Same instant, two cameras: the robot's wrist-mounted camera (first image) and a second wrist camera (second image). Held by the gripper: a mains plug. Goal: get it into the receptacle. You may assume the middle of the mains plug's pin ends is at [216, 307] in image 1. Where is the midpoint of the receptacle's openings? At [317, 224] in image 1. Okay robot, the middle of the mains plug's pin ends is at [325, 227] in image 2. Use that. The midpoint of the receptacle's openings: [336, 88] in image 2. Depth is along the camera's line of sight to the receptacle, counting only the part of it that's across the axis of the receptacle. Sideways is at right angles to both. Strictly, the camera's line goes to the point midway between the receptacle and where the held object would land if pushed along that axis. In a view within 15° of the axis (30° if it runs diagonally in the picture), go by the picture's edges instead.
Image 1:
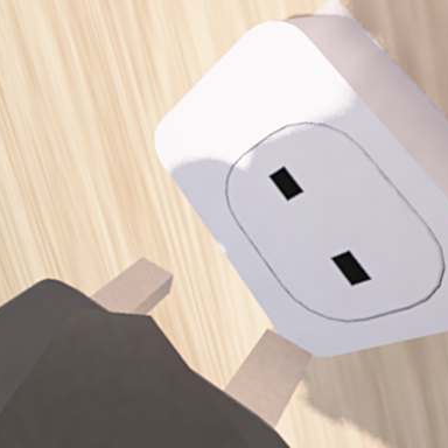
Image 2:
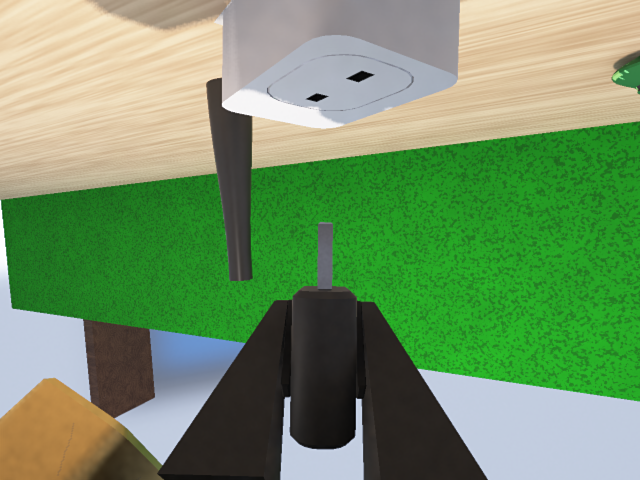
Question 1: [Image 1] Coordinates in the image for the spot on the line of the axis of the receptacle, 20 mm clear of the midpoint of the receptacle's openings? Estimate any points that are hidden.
[274, 260]
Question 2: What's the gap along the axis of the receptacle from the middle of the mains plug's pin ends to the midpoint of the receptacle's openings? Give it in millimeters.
43 mm
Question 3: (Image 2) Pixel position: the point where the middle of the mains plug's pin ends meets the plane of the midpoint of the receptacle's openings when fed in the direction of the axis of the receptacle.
[328, 87]
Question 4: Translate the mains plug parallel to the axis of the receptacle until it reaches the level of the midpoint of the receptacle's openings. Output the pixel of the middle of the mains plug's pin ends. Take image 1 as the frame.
[324, 216]
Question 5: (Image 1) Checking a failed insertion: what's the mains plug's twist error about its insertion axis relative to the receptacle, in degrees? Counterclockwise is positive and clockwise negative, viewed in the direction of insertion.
35°
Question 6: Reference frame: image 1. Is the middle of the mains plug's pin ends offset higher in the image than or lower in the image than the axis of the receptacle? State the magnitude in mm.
0 mm
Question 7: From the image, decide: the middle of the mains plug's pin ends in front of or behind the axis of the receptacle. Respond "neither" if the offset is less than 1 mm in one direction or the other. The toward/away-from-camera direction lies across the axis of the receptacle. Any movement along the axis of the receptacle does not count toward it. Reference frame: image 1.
In front
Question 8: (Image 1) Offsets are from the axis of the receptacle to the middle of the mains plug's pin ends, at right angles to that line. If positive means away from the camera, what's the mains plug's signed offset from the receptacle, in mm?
-3 mm
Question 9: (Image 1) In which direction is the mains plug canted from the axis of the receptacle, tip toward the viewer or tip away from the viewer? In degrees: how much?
Away, 2 degrees
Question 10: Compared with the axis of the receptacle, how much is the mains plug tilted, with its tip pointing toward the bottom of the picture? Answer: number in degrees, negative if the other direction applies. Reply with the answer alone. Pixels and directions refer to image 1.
-5
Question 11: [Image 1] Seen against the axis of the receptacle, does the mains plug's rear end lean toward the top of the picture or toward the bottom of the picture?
Down
